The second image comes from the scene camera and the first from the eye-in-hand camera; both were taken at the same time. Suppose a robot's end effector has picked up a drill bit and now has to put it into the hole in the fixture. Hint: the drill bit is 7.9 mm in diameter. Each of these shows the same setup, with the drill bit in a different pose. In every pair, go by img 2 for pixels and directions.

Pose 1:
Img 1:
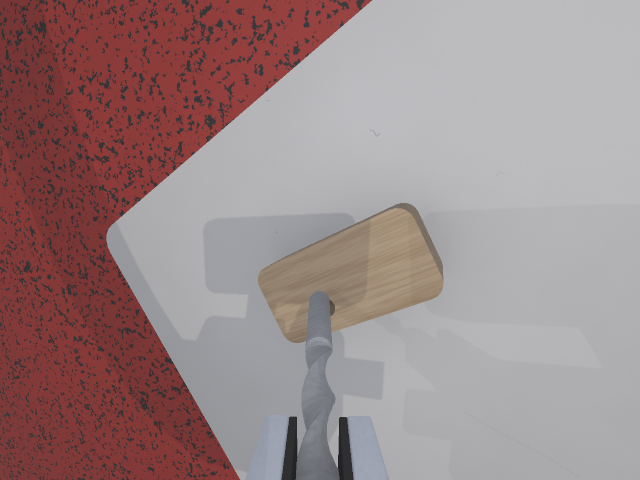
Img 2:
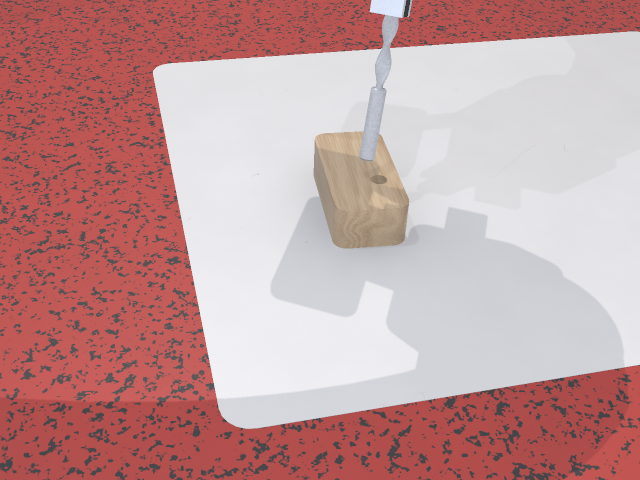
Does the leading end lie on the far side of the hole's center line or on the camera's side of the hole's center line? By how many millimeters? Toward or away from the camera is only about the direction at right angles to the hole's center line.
Far side, 2 mm
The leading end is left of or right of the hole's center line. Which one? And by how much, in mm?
Left, 7 mm
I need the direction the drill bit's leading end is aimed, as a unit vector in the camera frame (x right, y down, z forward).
[-0.16, 0.93, 0.32]
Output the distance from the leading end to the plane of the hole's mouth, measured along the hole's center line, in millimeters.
10 mm

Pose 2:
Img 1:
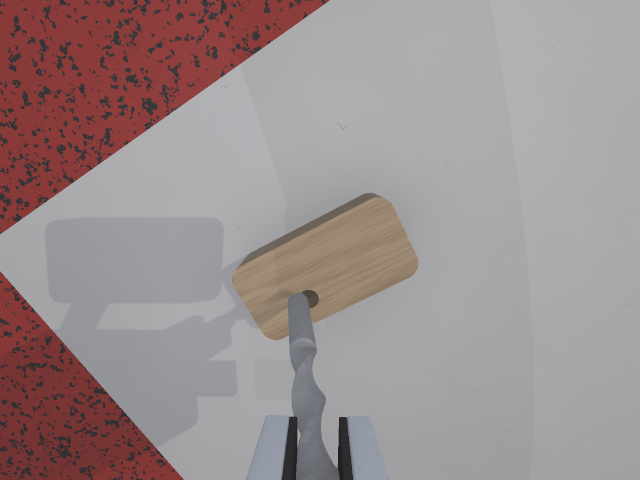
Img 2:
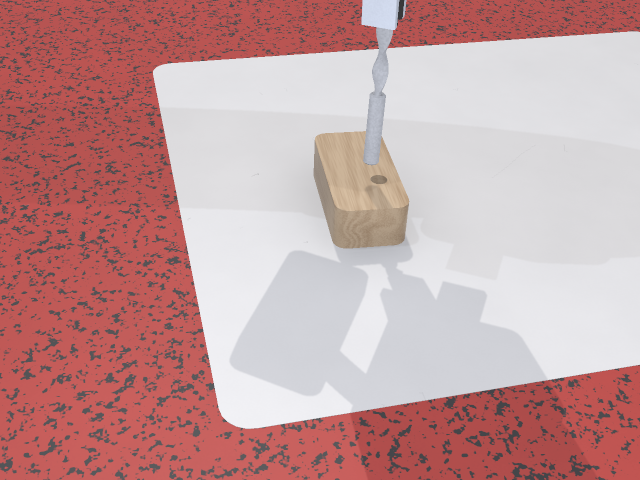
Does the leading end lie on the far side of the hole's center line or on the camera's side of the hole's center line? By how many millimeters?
Camera's side, 3 mm
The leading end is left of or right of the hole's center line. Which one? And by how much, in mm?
Left, 5 mm
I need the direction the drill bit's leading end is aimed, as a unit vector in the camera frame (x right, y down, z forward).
[-0.07, 0.85, 0.52]
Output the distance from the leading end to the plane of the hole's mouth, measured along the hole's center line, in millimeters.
12 mm

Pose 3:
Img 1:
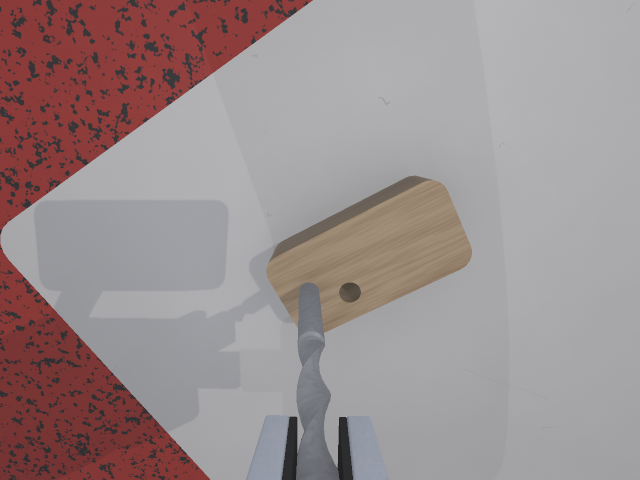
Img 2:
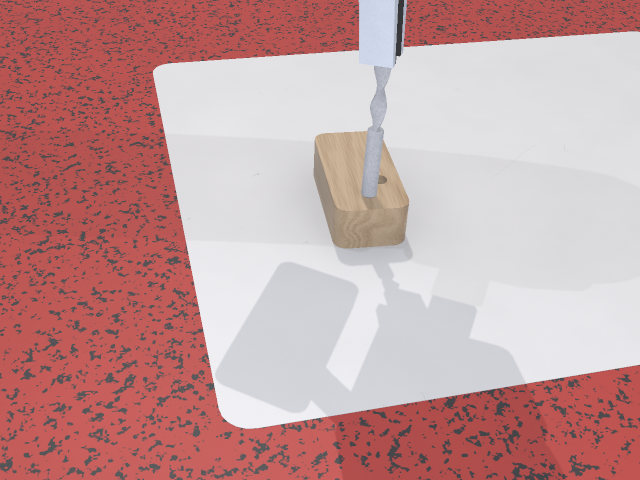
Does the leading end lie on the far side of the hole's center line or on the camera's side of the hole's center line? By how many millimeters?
Camera's side, 16 mm
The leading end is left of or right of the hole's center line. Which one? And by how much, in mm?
Left, 4 mm
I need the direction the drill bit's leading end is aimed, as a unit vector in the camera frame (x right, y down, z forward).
[-0.07, 0.82, 0.57]
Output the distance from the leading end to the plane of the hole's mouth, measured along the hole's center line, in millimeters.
1 mm

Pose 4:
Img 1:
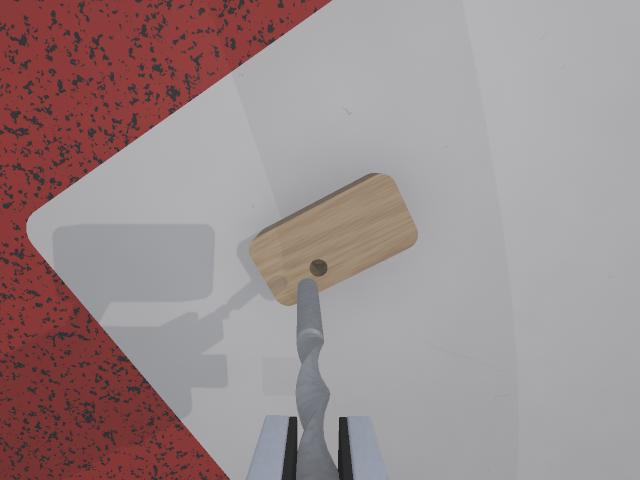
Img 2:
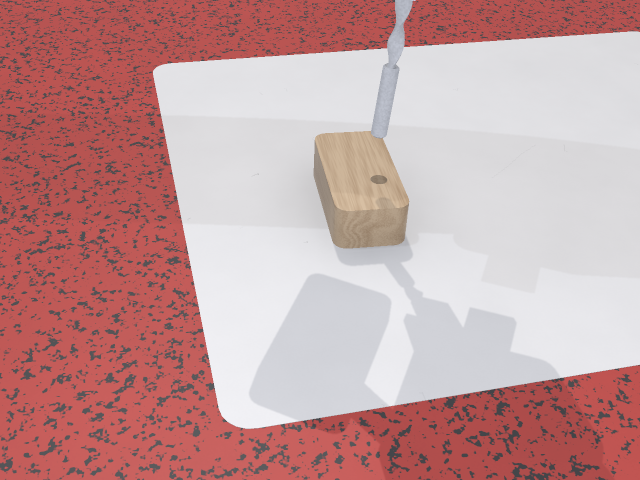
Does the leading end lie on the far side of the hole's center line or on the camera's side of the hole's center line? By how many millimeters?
Camera's side, 4 mm
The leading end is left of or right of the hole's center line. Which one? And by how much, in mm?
Left, 2 mm
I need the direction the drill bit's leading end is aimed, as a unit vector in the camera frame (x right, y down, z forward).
[-0.14, 0.81, 0.58]
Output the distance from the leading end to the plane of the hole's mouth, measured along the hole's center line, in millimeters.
28 mm

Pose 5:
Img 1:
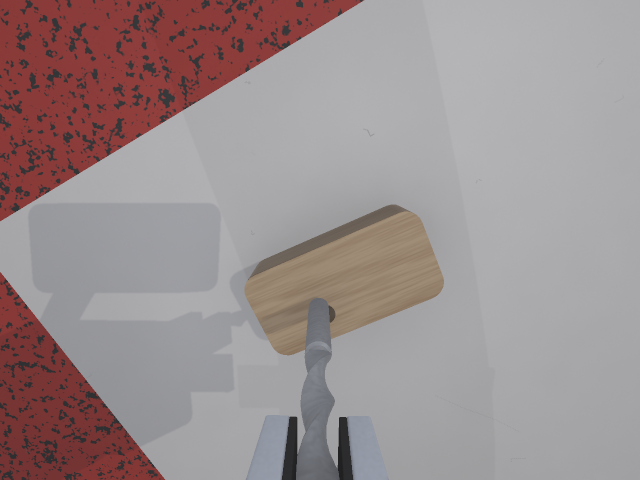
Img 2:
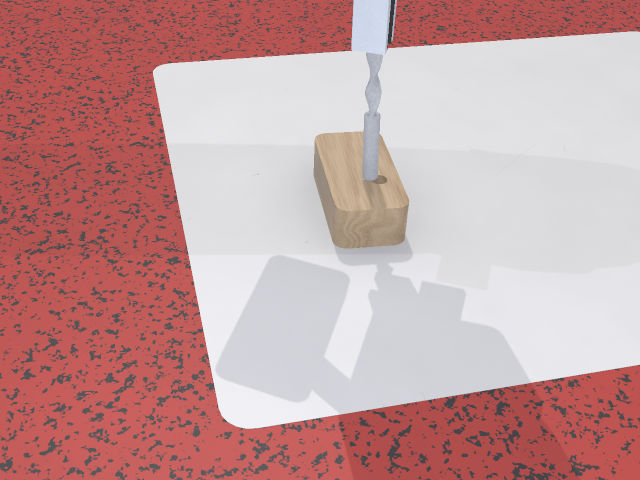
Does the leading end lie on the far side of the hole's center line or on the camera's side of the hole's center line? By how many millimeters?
Camera's side, 2 mm
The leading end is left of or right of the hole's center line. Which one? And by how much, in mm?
Left, 5 mm
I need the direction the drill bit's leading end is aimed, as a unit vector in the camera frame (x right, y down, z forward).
[-0.01, 0.80, 0.60]
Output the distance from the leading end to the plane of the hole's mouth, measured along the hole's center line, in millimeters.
2 mm

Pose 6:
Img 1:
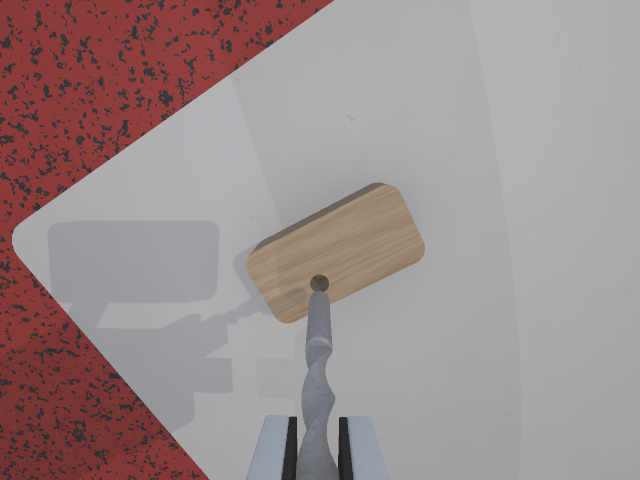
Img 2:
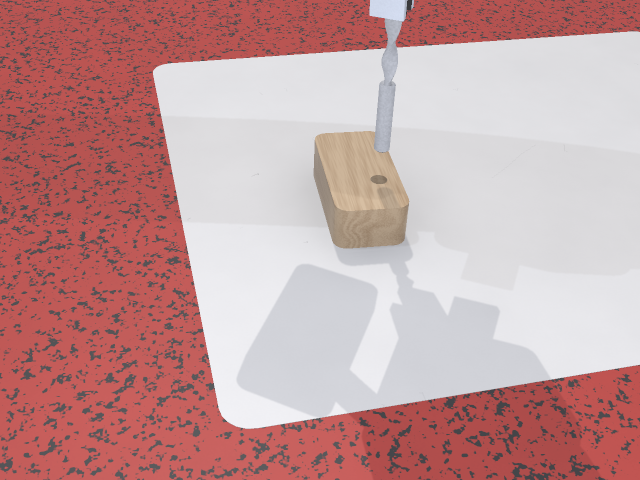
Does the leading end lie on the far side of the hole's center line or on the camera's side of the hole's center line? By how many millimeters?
0 mm
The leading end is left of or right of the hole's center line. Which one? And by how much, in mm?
0 mm
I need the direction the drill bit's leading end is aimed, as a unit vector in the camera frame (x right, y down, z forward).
[-0.04, 0.79, 0.61]
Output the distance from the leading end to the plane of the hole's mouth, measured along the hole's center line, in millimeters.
18 mm
